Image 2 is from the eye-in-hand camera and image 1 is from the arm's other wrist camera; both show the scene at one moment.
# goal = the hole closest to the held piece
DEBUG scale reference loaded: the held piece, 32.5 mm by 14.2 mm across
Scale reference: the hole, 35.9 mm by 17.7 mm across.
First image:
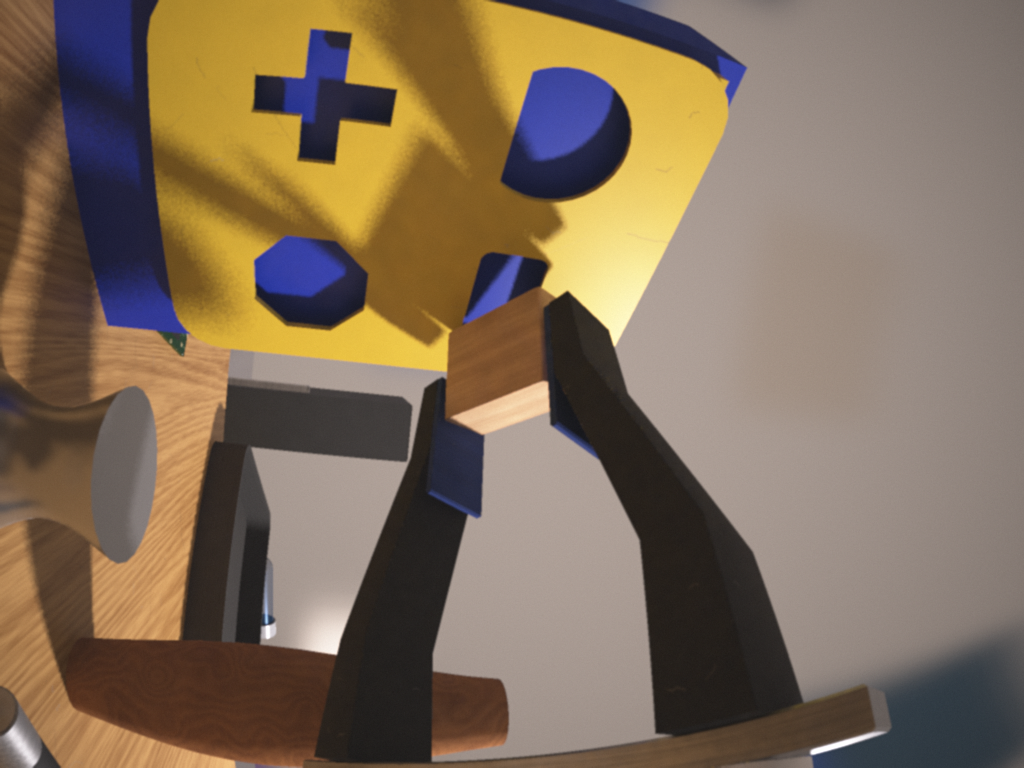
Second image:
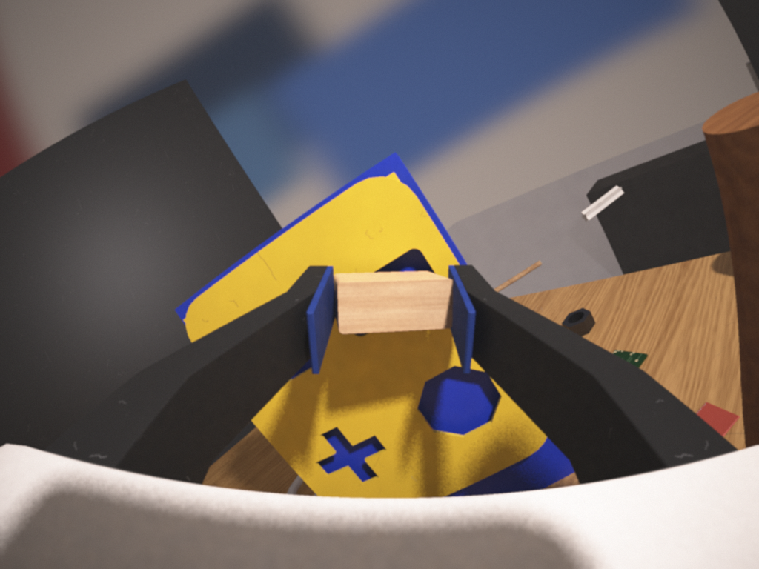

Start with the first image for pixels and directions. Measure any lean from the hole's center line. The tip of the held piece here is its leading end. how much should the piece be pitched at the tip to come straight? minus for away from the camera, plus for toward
-14°
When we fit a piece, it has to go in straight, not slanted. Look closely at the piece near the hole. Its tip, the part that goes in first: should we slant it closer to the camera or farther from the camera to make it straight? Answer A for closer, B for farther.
B
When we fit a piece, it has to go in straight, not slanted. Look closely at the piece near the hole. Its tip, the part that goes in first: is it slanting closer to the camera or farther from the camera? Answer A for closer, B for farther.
A
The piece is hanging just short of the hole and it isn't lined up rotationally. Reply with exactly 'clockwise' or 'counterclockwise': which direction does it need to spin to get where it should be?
counterclockwise
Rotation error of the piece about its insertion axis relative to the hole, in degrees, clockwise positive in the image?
+33
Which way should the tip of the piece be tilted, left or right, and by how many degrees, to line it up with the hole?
Left, 6 degrees
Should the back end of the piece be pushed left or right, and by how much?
Right, 6°
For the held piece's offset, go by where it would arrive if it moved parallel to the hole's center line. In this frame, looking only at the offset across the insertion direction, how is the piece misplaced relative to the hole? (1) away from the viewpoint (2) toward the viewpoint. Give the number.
1
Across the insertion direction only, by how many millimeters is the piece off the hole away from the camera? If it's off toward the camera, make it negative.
+0.6 mm
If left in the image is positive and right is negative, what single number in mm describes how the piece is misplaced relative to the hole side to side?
-1.7 mm
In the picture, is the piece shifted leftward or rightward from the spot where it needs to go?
It's shifted rightward.
